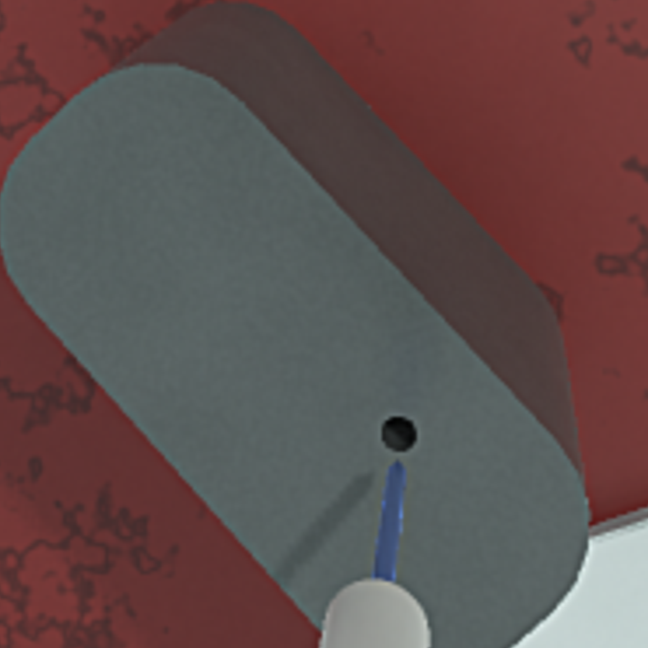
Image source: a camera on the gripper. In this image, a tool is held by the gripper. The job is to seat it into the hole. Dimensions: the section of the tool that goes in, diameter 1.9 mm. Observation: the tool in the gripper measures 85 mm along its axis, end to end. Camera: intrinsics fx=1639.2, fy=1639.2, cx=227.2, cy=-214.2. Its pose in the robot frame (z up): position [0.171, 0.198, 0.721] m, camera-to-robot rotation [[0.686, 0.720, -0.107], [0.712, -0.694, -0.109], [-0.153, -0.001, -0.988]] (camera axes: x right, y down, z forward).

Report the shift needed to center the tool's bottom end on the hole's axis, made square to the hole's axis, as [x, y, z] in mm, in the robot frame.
[-0.6, 0.3, 0.0]

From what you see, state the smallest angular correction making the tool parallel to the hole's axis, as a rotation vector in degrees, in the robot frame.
[0, 0, 0]

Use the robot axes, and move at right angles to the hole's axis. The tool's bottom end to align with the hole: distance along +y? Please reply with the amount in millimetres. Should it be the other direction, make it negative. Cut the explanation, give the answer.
0.3

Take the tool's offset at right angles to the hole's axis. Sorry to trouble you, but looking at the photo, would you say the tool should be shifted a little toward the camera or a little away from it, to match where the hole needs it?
toward

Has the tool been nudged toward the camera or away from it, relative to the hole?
Away from it

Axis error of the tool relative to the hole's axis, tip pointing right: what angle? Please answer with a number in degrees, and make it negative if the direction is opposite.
0.2

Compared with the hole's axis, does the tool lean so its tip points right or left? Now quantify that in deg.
right, 0.2 degrees

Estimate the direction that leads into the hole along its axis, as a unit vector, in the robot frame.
[0.00, 0.00, -1.00]
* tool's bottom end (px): (398, 461)
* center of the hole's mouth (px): (399, 434)
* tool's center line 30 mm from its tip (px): (378, 617)
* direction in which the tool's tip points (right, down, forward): [0.16, 0.00, 0.99]
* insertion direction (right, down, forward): [0.15, 0.00, 0.99]
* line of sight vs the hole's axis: 21.6 degrees
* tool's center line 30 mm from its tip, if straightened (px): (379, 618)
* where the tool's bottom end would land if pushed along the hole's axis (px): (400, 441)
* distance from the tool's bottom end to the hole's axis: 0.7 mm
